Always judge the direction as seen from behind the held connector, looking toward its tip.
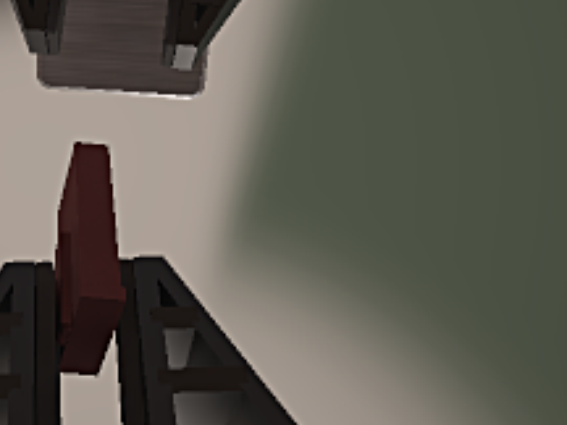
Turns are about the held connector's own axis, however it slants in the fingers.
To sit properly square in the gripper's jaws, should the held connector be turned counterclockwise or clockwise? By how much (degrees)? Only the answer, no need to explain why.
12° counterclockwise
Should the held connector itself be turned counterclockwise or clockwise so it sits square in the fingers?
counterclockwise
